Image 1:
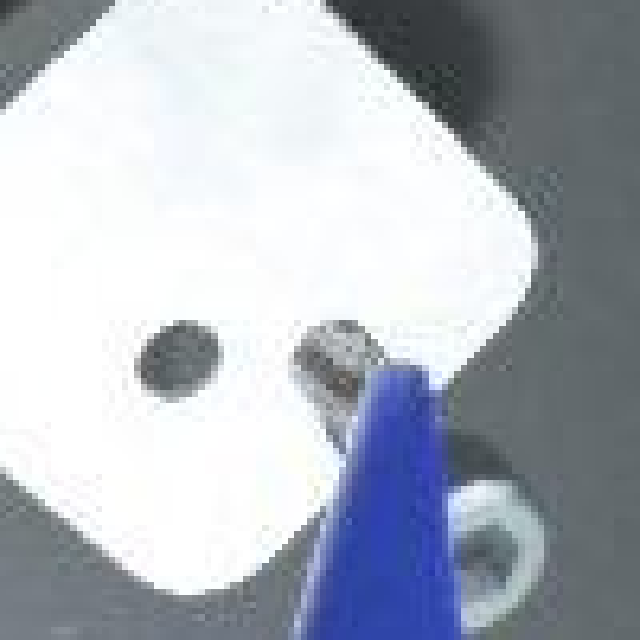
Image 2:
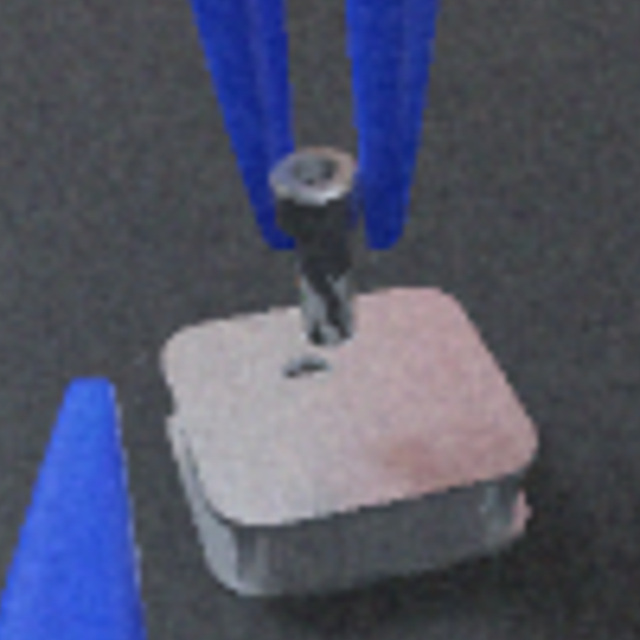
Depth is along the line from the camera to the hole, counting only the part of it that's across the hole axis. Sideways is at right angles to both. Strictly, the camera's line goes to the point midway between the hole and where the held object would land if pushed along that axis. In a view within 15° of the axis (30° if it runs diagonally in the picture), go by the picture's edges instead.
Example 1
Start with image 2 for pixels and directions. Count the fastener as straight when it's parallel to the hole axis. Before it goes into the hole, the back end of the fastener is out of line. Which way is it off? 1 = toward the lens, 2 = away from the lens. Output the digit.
1

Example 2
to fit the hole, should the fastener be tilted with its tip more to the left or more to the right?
left

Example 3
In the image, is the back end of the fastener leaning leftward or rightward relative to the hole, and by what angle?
Leftward, 4°

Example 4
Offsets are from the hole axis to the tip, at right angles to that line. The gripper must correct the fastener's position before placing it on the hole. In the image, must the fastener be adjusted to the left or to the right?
To the left

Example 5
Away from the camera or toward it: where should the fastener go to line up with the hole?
Away from it
